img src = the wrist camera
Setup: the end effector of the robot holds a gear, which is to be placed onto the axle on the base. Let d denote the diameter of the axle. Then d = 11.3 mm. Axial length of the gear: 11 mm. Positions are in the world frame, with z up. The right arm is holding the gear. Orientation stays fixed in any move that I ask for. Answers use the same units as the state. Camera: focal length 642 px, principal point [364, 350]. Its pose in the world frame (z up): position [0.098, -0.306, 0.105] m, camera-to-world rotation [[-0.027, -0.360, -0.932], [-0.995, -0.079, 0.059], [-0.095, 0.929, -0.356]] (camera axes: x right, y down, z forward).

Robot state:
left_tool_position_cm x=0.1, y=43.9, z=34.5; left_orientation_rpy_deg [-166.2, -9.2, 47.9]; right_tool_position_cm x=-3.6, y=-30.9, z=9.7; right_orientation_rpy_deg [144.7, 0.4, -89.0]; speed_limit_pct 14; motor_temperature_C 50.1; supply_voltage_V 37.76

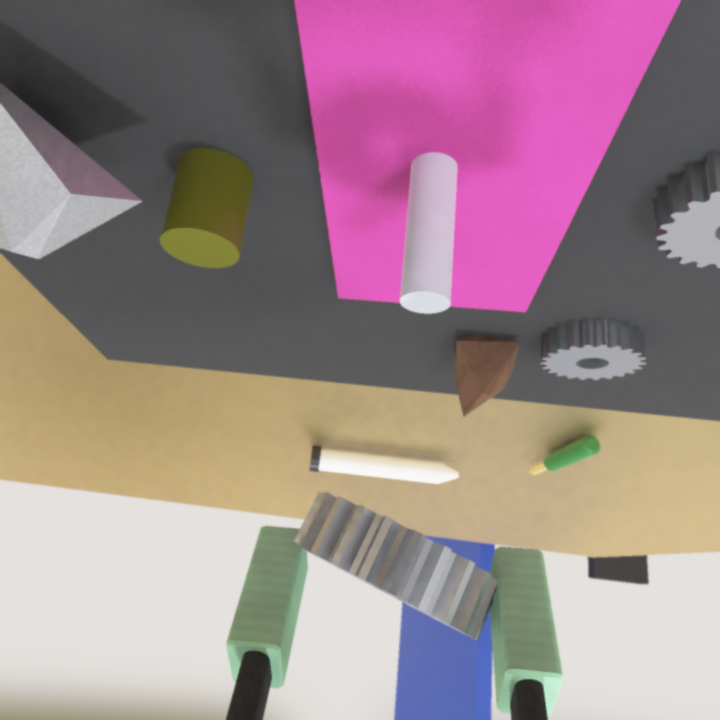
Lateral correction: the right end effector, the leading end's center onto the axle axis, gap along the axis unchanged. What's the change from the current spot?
x=0.1, y=-0.1, z=0.0
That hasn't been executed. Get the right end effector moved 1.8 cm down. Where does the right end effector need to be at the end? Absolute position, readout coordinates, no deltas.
x=-3.6, y=-30.9, z=7.9
